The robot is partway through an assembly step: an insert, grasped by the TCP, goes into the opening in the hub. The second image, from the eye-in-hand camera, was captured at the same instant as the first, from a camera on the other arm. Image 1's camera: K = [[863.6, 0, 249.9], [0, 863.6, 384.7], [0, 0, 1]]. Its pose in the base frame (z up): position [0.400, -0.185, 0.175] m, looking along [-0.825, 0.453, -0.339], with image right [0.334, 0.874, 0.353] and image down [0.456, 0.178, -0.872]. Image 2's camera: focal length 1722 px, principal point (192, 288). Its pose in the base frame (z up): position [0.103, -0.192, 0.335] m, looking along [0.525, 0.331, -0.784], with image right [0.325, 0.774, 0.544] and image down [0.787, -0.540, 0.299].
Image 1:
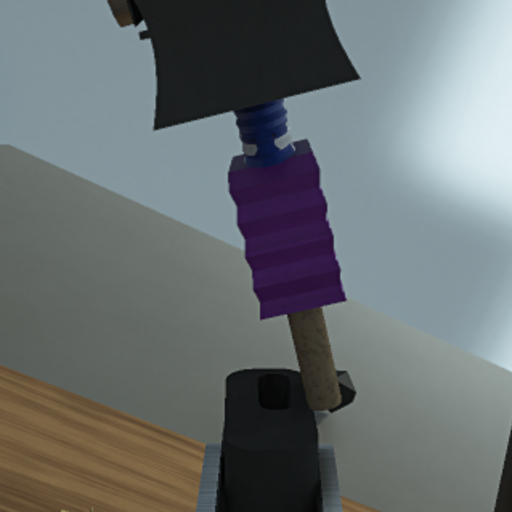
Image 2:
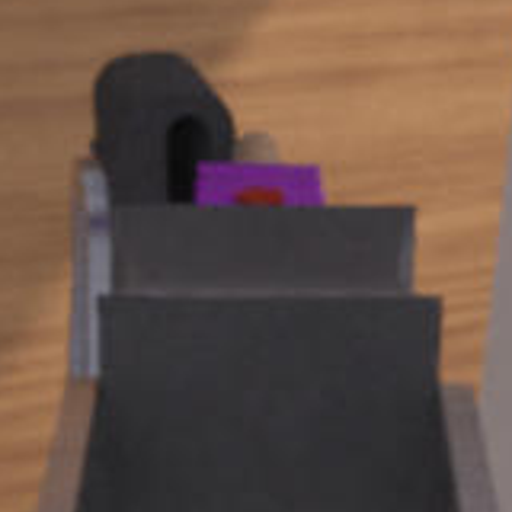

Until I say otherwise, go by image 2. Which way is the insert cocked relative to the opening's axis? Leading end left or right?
right
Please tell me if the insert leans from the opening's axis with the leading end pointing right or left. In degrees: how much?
right, 13°
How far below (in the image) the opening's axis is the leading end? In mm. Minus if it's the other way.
2.7
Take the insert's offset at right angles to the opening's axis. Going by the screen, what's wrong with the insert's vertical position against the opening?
It's low
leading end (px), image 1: (323, 391)
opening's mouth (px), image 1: (274, 391)
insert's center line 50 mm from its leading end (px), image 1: (274, 175)
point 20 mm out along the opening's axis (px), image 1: (275, 308)
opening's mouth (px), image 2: (189, 179)
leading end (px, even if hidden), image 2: (256, 192)
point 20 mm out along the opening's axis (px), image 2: (215, 221)
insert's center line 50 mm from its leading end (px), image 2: (261, 311)
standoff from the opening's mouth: 0.9 mm
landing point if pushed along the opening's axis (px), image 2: (254, 190)
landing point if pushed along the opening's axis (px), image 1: (323, 395)
